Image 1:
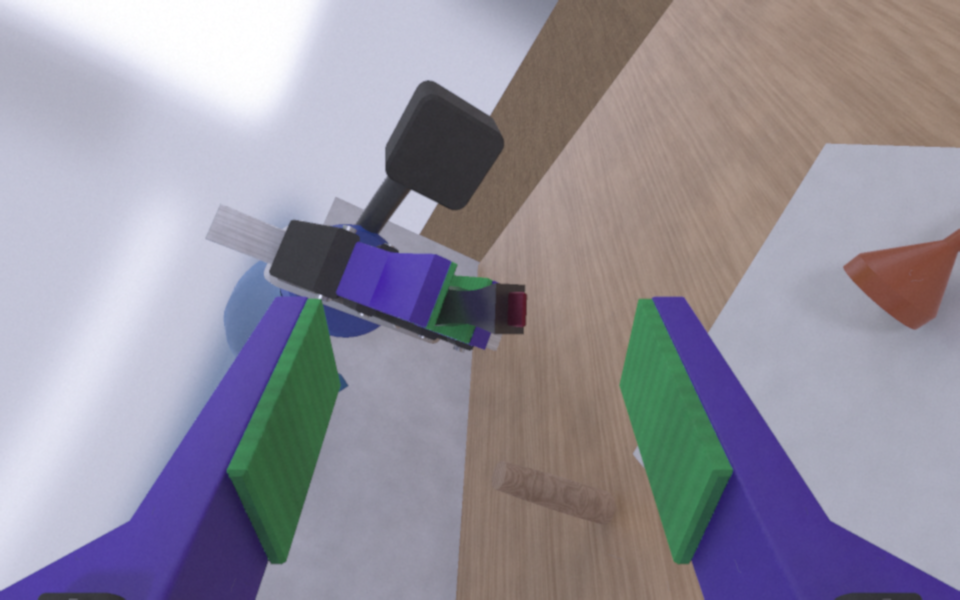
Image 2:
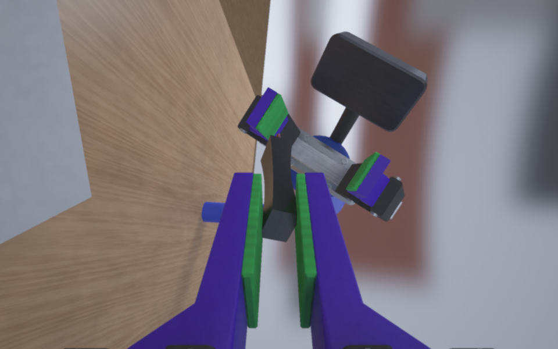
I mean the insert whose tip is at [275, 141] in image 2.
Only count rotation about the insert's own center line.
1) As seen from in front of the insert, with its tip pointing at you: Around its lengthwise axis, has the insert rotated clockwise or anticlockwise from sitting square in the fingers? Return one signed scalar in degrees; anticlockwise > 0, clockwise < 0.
19
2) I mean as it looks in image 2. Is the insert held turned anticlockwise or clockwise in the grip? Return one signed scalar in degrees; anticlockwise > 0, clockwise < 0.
-19
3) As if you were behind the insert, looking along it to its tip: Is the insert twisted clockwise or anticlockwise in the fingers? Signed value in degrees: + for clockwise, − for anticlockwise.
19
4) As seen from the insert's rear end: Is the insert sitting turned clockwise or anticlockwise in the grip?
Clockwise
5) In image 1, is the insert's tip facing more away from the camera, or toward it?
Toward
